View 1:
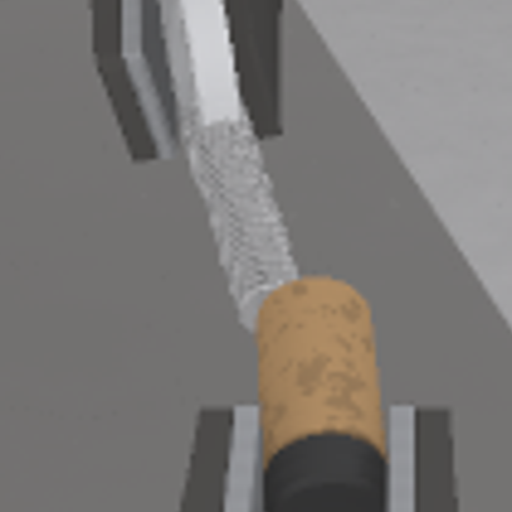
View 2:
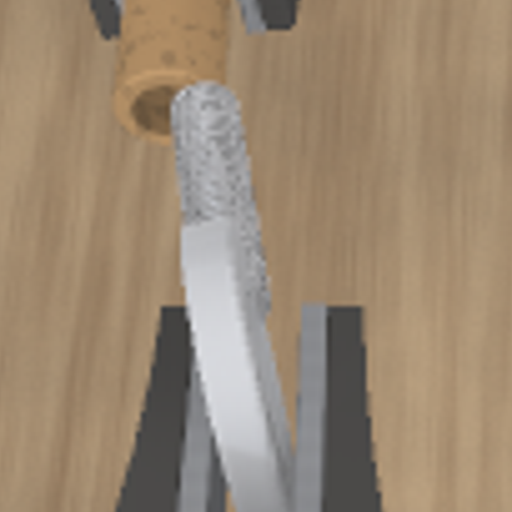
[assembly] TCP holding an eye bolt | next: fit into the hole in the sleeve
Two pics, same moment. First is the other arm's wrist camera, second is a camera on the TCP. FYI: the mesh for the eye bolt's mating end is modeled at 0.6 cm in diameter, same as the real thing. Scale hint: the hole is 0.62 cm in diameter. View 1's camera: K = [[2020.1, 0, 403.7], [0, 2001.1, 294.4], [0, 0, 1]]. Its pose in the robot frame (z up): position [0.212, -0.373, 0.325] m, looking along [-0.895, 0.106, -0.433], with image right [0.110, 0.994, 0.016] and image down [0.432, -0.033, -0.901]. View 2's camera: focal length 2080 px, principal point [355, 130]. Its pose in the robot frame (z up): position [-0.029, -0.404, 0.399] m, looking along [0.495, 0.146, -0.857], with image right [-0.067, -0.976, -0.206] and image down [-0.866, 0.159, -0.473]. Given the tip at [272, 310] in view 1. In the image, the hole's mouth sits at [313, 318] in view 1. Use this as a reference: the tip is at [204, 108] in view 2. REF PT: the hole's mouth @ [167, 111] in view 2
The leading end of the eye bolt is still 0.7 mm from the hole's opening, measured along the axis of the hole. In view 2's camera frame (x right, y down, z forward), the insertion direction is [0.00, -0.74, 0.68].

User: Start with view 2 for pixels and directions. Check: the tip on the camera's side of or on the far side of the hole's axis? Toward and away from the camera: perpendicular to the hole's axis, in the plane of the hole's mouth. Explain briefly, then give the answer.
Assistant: View 2: tip at [204, 108], hole at [167, 111]
View 1: tip at [272, 310], hole at [313, 318]
Let g be the gap along the axis, d the offset away from view 2's camera, and s the offset to the right in view 2
s ≈ 3.1 mm
In view 2 it looks -0.5 mm out along the axis: 0.73 g + 0.68 d - 0.01 s = -0.5
In view 1 it looks 1.0 mm out along the axis: 0.64 g - 0.74 d - 0.19 s = 1.0
Solving: g = 0.8 mm, d = -1.5 mm
Final answer: Camera's side
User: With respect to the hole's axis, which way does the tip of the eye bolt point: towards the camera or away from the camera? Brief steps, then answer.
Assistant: If it were straight, the eye bolt would be seen about 47° from end-on
It's seen about 38° from end-on
Its back end leans 47 - 38 = 9° towards the camera, so its tip points away from the camera
Final answer: Away
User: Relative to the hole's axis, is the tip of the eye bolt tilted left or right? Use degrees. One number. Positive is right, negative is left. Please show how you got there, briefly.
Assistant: Tip at [204, 108]
30 mm back along its center line: [239, 353]
If it were straight, that would be at [184, 398]
The difference has a component of 50.9 px right
At about 13.41 px/mm, that's 50.9 / 13.41 = 3.8 mm
Its back end leans asin(3.8 / 30) = 7° that way, so its tip points left
Final answer: -7
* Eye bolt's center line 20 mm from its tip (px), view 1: [225, 153]
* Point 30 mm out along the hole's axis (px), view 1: [297, 118]
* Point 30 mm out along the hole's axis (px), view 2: [143, 399]
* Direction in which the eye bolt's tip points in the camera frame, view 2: [-0.14, -0.61, 0.78]
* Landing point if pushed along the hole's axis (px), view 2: [204, 102]
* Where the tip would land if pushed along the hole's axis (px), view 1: [273, 316]
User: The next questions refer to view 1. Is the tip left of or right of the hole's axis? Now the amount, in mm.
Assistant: 3.3 mm left
